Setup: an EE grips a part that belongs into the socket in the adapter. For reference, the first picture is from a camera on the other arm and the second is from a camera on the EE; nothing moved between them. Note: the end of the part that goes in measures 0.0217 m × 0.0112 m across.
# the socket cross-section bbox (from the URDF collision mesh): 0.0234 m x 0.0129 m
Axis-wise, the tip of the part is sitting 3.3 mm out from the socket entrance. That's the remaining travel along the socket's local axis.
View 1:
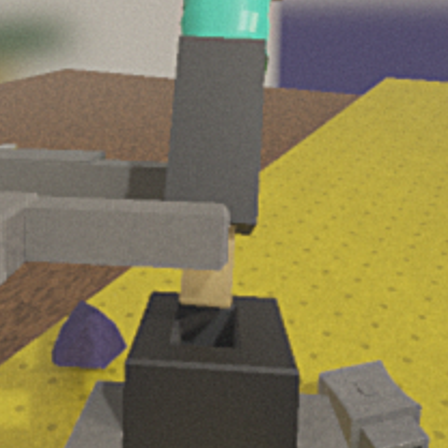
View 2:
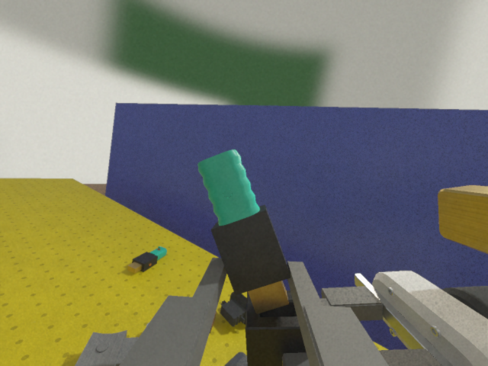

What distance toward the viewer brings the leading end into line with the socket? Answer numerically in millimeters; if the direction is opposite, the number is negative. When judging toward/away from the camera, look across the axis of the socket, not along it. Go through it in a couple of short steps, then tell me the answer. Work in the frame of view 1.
View 1: leading end at (206, 303), socket at (206, 322)
View 2: leading end at (272, 303), socket at (277, 308)
Let g be the gap along the axis, d the offset away from view 1's camera, and s the offset to the right in view 1
s ≈ -0.2 mm
In view 1 it looks 4.3 mm out along the axis: 0.93 g + 0.37 d = 4.3
In view 2 it looks -3.2 mm across the axis (right is positive): -1.0 d - 0.1 s = -3.2
Solving: g = 3.3 mm, d = 3.2 mm
=> 3.2

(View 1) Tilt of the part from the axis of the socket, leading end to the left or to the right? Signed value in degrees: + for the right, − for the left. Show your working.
Leading end at (206, 303)
50 mm back along its center line: (220, 103)
If it were straight, that would be at (213, 92)
The difference has a component of 7.3 px to the right
At about 4.1 px/mm, that's 7.3 / 4.1 = 1.8 mm
Its tail end leans asin(1.8 / 50) = 2° that way, so its leading end points to the left
=> -2

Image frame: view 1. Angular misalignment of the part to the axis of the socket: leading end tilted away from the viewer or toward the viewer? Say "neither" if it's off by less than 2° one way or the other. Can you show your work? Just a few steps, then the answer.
If it were straight, the part would be seen about 70° from end-on
It's seen about 87° from end-on
Its tail end leans 87 - 70 = 17° away from the viewer, so its leading end points toward the viewer
=> Toward
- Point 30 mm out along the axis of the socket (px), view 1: (210, 194)
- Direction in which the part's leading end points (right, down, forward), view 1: [-0.08, 0.97, -0.22]
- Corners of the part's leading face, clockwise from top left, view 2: (257, 302), (286, 293), (288, 304), (257, 313)
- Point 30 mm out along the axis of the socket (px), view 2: (275, 263)
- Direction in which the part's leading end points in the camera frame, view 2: [0.35, 0.94, 0.00]
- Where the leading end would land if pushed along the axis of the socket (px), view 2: (272, 308)
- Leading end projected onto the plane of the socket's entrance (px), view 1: (206, 316)

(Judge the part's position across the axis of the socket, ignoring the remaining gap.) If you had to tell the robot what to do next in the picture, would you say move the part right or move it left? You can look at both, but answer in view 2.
I'd say move it right.

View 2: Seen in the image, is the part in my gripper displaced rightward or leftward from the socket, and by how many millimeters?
Leftward, 3.2 mm
